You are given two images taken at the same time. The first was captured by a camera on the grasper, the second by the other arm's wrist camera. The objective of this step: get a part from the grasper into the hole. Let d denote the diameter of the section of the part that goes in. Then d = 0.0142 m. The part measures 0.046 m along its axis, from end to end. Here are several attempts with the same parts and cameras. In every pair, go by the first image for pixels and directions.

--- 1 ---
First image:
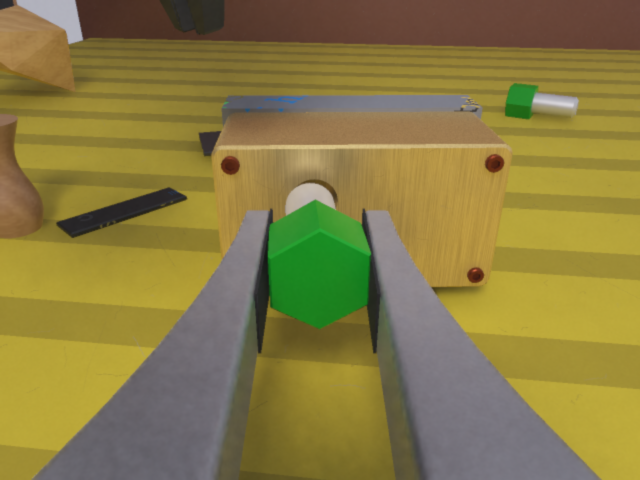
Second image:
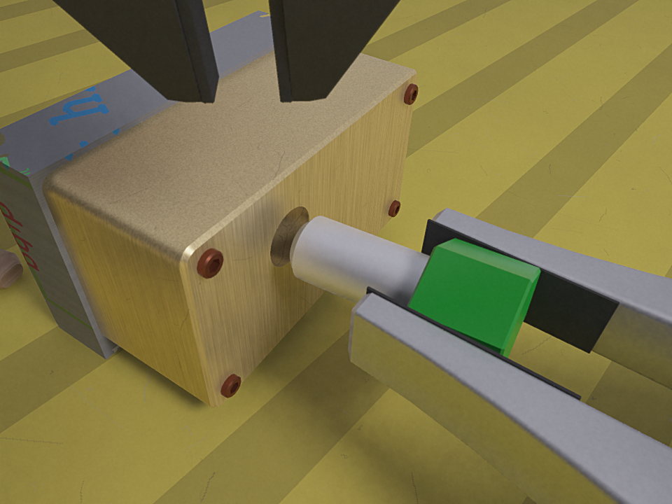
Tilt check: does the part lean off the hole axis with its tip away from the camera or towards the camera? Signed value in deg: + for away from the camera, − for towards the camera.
+3
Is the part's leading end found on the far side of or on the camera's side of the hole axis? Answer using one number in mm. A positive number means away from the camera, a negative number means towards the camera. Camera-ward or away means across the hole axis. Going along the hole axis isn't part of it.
-1.3
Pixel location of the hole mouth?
(314, 201)
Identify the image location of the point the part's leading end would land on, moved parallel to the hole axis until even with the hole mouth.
(309, 197)

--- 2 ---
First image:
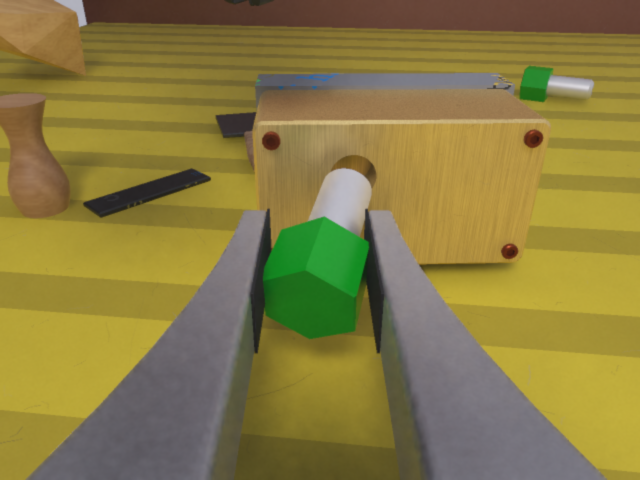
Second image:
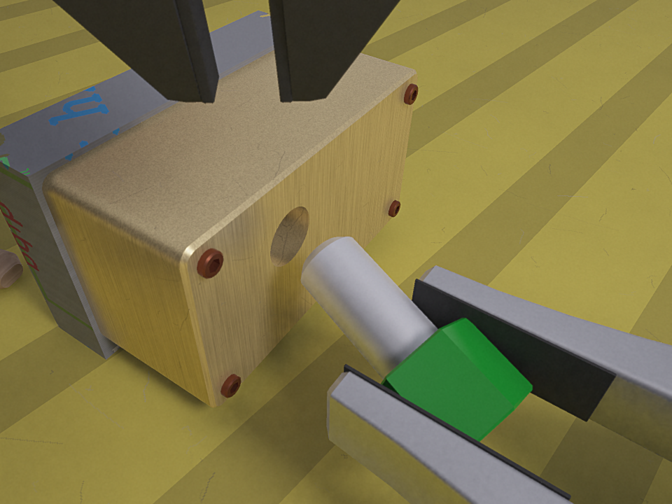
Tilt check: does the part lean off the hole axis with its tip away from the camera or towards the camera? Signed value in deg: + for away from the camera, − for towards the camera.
-10
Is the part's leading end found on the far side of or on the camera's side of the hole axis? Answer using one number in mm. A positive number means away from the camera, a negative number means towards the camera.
-2.3
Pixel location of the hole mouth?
(353, 177)
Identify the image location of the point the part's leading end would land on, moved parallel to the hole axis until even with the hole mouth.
(345, 171)

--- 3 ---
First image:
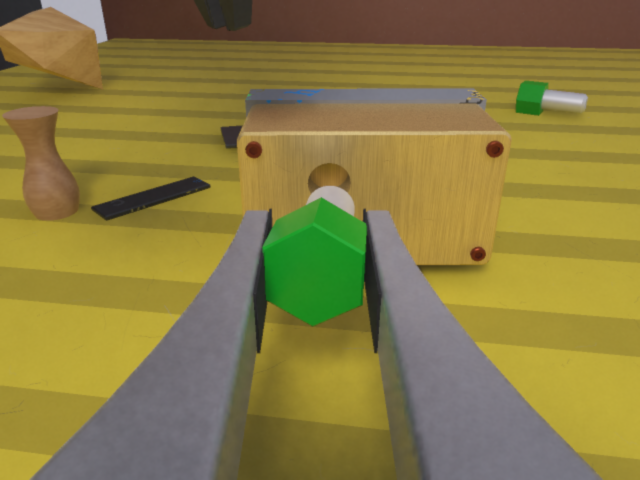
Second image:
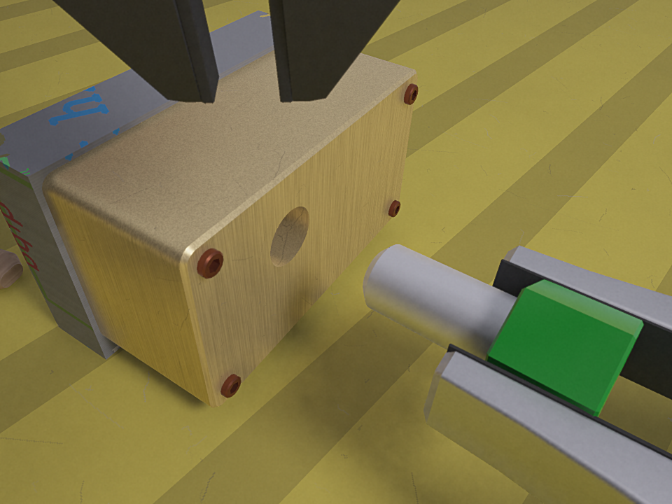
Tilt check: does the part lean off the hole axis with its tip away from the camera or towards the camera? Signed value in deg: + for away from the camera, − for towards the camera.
+6
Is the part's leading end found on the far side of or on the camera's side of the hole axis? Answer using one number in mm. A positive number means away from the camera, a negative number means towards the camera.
-1.5
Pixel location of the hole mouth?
(329, 183)
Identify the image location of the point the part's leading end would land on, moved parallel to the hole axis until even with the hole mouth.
(329, 179)

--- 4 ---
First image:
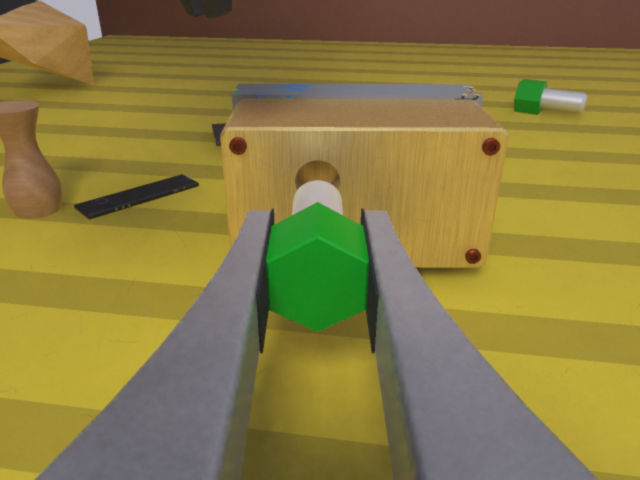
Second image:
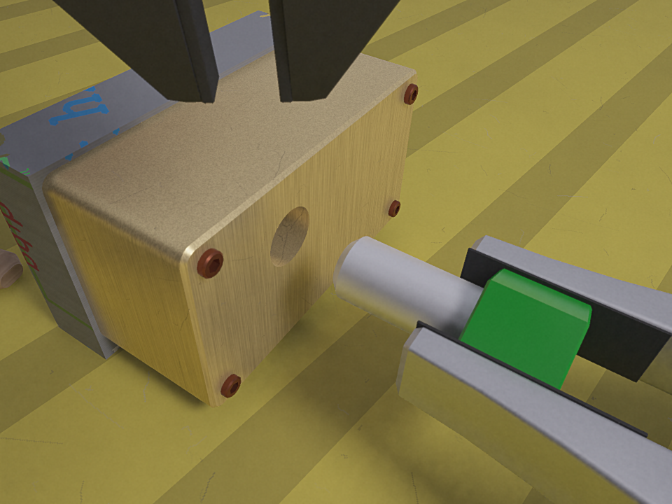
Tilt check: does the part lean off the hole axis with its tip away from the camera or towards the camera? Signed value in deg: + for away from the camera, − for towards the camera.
0
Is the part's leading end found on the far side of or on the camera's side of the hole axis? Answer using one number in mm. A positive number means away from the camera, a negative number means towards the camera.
0.0
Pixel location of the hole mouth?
(317, 181)
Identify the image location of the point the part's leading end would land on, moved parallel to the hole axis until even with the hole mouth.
(317, 181)

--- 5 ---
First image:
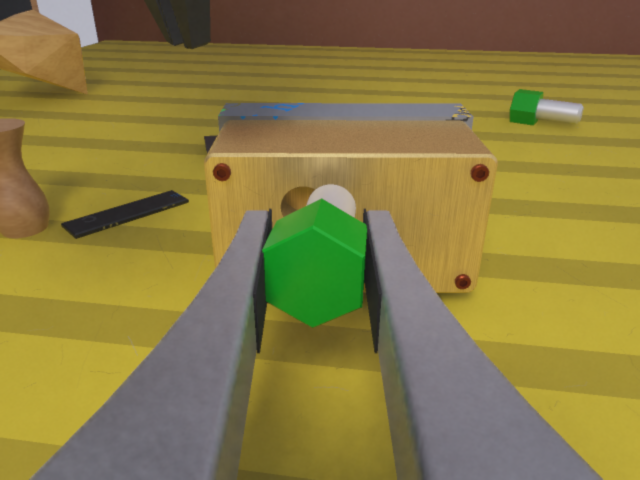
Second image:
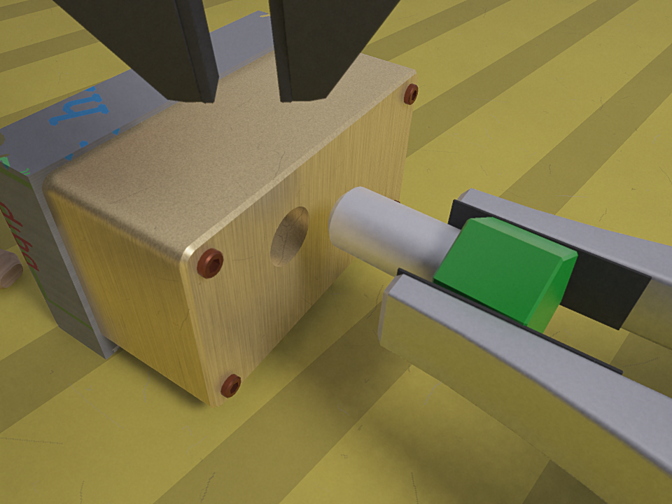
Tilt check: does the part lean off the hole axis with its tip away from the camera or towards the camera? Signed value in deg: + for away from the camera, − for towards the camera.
+4
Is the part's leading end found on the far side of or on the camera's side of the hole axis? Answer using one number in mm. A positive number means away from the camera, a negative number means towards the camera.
-4.5
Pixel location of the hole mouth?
(303, 207)
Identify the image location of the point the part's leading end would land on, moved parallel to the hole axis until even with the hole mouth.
(331, 194)

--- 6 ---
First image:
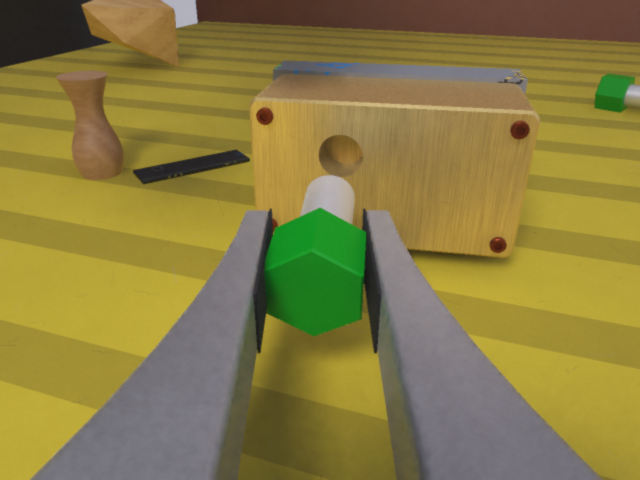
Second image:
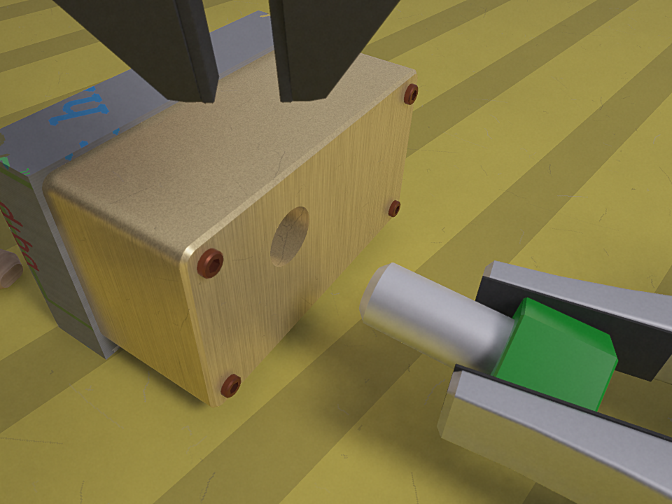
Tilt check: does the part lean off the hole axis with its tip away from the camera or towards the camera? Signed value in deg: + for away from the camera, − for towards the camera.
-4
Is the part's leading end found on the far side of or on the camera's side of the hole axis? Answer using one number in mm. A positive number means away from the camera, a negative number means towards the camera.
+3.8
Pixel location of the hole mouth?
(340, 156)
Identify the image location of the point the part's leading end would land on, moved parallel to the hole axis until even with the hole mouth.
(340, 168)
